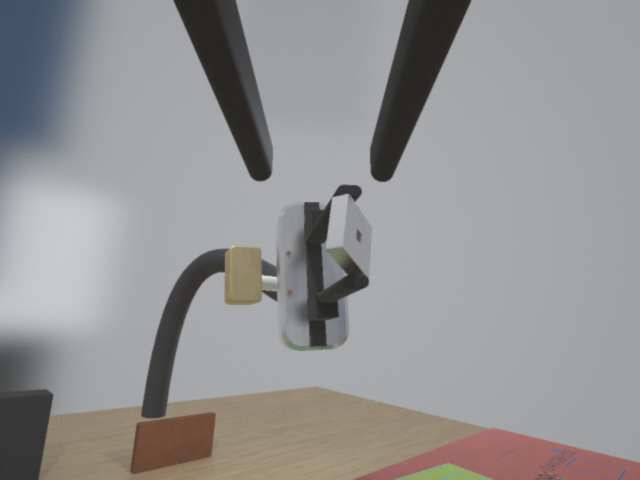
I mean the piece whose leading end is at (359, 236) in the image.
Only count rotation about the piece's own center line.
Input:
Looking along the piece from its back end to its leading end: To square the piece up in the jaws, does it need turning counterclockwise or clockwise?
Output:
clockwise
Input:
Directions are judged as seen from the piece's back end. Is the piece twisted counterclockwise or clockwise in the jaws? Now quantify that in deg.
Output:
20° counterclockwise
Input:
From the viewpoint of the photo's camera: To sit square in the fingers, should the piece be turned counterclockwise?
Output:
yes
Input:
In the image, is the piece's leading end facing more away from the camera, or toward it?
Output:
toward
